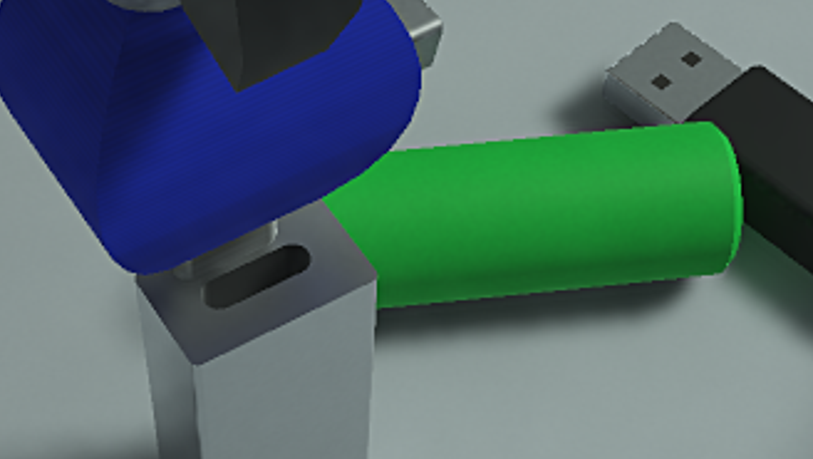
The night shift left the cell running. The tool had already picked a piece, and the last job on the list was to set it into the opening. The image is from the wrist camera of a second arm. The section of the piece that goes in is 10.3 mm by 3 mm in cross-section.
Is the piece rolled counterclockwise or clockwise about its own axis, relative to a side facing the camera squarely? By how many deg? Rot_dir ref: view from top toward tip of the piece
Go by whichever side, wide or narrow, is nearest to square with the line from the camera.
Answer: Counterclockwise, 24.1 degrees

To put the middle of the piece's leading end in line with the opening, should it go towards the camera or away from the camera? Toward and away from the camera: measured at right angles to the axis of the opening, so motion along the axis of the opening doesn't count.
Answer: Towards

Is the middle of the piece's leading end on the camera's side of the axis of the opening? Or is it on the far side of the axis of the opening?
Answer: Far side

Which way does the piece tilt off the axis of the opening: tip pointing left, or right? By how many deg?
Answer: Right, 1.7 degrees

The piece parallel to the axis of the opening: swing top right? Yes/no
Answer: Yes

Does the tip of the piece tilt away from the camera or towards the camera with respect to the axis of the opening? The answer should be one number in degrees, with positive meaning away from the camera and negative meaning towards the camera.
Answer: -3.0

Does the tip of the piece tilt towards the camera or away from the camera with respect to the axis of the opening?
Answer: Towards

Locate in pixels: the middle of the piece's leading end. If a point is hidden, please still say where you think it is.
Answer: (224, 251)

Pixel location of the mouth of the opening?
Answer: (256, 276)

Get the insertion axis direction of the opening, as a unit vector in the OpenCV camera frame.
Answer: [-0.01, 0.52, 0.85]

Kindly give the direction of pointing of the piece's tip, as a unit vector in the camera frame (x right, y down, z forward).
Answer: [0.02, 0.56, 0.83]

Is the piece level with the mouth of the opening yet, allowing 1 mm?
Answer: Yes

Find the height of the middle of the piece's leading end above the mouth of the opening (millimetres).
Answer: 0.2 mm

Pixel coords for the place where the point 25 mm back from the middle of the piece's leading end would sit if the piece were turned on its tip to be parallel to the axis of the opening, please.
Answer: (210, 51)

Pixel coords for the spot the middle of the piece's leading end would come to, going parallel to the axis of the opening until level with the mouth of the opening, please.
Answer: (224, 253)

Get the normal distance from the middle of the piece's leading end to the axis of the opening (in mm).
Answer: 3.8 mm
